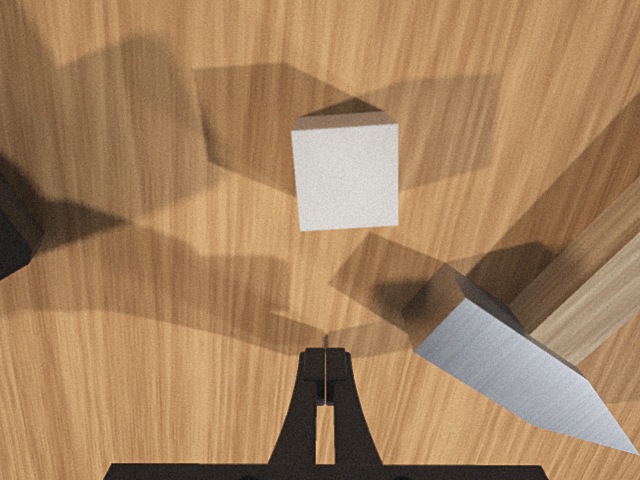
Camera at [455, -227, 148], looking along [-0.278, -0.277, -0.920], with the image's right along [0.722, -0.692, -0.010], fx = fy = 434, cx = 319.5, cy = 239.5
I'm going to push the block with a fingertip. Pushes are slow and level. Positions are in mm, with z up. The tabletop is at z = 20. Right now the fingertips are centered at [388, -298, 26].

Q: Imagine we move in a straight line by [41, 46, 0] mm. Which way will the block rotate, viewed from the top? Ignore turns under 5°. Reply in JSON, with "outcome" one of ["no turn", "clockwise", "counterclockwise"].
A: {"outcome": "clockwise"}

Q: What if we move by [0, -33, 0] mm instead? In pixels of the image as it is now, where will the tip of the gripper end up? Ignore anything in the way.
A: [386, 412]
